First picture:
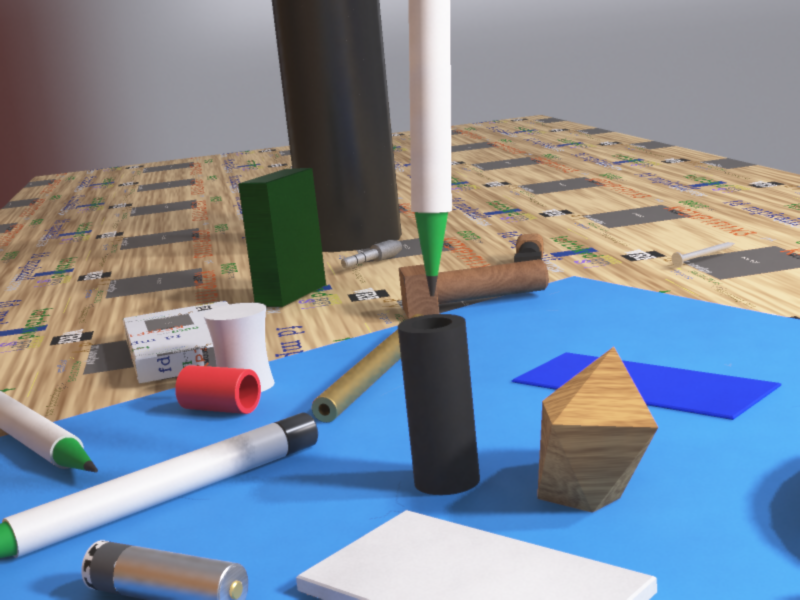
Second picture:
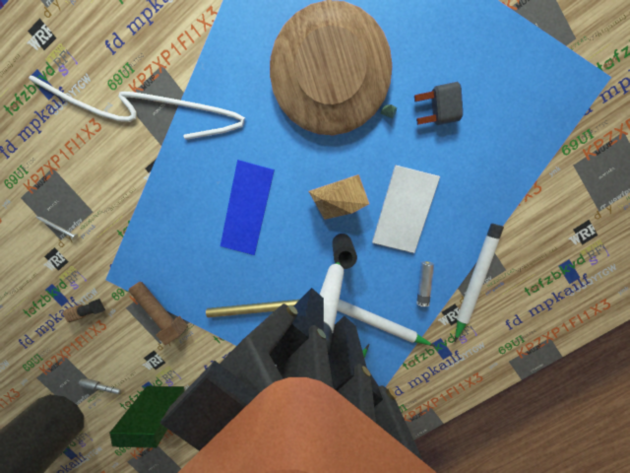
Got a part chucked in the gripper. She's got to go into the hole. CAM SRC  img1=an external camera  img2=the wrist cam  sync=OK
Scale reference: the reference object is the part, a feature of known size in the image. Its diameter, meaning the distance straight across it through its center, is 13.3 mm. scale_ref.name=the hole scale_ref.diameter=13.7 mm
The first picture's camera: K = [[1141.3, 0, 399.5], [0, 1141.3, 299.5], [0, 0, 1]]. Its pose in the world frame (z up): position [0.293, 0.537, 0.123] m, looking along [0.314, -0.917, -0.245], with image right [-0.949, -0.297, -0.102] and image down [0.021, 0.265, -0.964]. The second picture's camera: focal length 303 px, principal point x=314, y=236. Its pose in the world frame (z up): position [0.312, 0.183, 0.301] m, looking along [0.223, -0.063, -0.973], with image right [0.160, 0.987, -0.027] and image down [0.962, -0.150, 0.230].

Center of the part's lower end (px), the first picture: x=432, y=296
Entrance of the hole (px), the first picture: x=431, y=323
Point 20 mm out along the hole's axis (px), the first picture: x=425, y=264
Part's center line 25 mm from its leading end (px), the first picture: x=431, y=221
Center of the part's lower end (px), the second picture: x=338, y=262
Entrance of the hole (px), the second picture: x=345, y=257
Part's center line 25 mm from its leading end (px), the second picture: x=336, y=270
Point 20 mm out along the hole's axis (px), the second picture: x=347, y=264
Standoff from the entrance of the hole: 0.0072 m
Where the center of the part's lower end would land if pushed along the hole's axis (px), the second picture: x=338, y=260
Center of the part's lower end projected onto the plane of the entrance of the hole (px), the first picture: x=434, y=317

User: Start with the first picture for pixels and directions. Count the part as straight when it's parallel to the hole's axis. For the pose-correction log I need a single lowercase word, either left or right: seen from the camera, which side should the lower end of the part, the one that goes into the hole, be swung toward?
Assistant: right

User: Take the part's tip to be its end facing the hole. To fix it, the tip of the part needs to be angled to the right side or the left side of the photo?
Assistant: It needs to be angled to the right side.

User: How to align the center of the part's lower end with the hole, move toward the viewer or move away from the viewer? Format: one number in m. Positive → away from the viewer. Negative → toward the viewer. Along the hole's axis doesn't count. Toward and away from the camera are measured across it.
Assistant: -0.0074

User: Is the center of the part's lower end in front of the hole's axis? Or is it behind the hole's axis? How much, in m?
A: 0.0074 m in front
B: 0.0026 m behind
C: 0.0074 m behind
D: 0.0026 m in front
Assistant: C

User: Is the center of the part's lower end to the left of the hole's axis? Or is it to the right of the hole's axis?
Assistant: Right

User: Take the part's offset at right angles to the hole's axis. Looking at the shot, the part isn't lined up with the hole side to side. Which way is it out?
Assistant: Right

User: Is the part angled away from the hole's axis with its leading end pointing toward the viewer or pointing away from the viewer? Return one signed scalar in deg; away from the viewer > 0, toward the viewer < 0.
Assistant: -5

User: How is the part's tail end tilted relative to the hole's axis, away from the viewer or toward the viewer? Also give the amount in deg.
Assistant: 5° away

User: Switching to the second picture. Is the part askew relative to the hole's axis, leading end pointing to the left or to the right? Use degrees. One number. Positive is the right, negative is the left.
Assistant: 6
